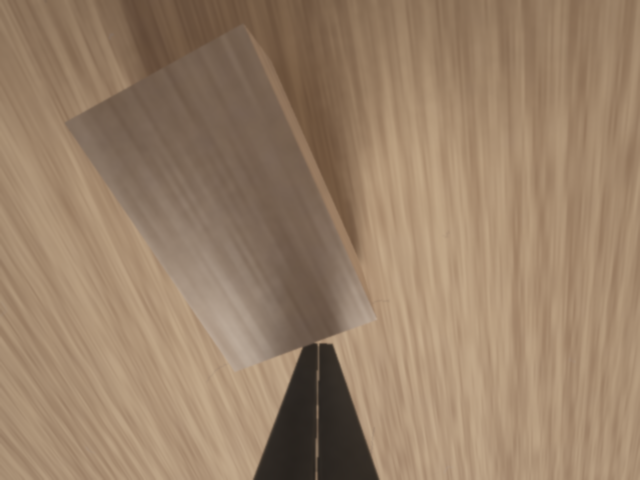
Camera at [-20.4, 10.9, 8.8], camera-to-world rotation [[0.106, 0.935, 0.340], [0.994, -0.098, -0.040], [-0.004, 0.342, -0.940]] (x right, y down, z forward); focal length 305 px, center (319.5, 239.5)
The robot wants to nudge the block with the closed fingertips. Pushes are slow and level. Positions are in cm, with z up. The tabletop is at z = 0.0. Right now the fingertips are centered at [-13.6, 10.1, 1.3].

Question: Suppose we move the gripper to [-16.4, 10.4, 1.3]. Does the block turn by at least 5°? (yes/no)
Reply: yes
